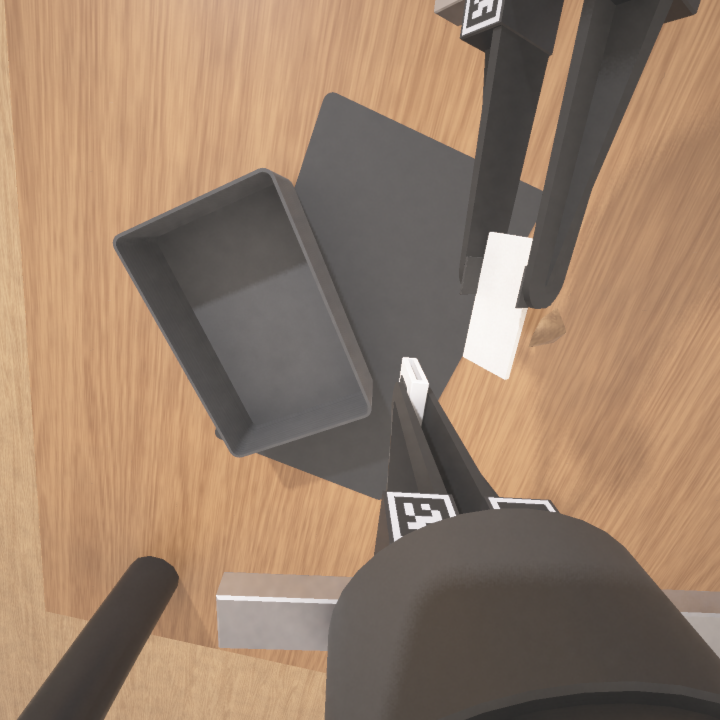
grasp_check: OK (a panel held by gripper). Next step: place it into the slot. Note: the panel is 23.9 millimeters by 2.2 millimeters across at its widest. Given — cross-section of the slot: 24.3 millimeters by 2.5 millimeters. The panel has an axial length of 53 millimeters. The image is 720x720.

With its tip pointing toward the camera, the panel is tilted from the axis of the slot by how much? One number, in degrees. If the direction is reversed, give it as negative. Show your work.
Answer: If it were straight, the panel would be seen about 71° from end-on
It's seen about 69° from end-on
Its back end leans 71 - 69 = 2° toward the camera, so its tip points away from the camera
So: -2
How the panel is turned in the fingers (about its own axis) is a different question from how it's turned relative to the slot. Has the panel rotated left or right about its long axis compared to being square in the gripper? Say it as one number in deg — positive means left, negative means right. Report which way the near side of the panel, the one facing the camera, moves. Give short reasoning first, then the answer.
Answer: Across its tip, its midline runs from (464, 356) to (506, 379)
Square in the fingers, that would run from (462, 357) to (508, 379)
So it's rolled about 7° left
So: 7
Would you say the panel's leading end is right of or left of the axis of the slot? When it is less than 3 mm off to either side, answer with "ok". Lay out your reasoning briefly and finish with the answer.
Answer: Tip at (484, 367), slot at (414, 369)
Gap along the axis ≈ 5.8 mm
Pushed straight in, it lands at (481, 380)
Its miss has a component of 67.5 px right
Scale that way ≈ 2.38 px/mm
Offset = 67.5 / 2.38 = 28.4 mm
So: Right
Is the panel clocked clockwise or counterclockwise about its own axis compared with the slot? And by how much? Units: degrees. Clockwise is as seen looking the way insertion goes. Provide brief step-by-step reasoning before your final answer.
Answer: Across its tip, its midline runs from (464, 356) to (506, 379)
Matched to the slot, that would run from (475, 356) to (494, 380)
So it's rolled about 27° counterclockwise
So: Counterclockwise, 27°
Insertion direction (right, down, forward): [-0.09, 0.93, 0.35]
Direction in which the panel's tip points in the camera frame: [-0.09, 0.92, 0.39]
